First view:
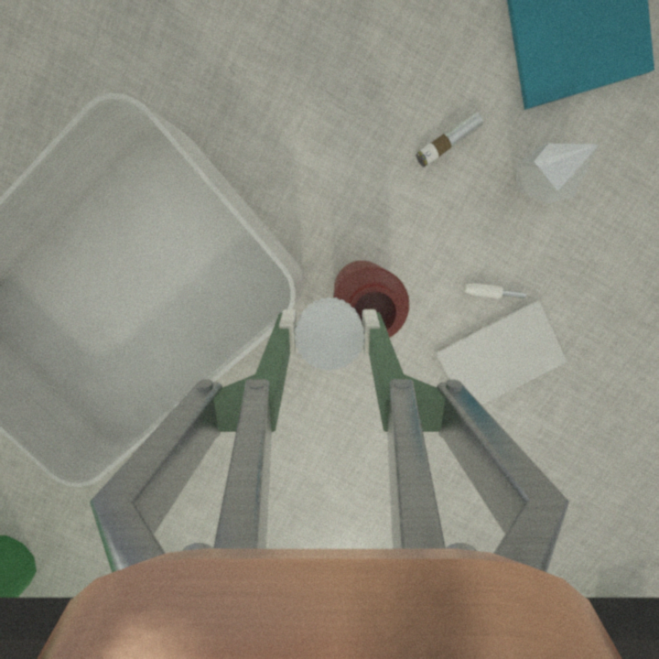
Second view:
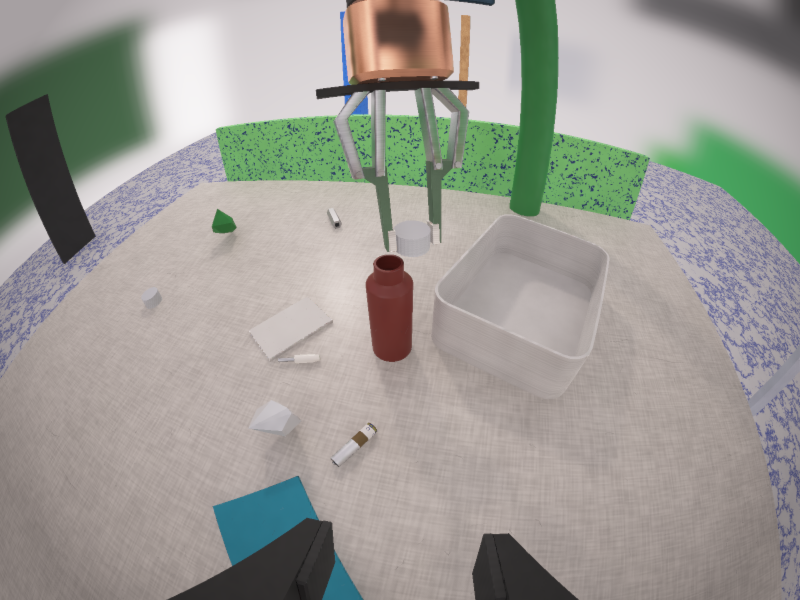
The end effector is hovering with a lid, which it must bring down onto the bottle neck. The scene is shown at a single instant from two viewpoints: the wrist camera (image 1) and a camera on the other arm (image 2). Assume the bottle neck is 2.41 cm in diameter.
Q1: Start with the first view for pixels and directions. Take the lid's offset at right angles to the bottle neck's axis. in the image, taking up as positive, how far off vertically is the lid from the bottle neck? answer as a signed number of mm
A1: -6.1 mm

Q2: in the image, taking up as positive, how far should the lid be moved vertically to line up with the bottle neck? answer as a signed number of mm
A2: +6.1 mm

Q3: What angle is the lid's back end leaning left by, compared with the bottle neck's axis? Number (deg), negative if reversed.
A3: -1.1

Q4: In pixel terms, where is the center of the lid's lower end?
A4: (329, 329)

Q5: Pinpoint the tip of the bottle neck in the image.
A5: (374, 312)

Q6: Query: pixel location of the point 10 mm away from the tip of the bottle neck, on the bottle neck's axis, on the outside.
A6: (377, 316)

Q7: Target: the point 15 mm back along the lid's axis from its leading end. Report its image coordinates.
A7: (329, 336)

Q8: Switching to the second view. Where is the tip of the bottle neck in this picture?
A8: (388, 262)

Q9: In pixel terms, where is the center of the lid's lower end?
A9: (412, 246)

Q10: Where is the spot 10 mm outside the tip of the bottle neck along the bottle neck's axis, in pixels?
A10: (388, 252)

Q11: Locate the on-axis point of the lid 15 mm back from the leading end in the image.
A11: (412, 230)

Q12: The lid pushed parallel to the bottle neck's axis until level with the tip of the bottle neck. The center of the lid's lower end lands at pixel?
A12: (411, 254)

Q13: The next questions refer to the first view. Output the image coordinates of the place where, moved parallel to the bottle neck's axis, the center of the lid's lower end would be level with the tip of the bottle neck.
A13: (329, 325)
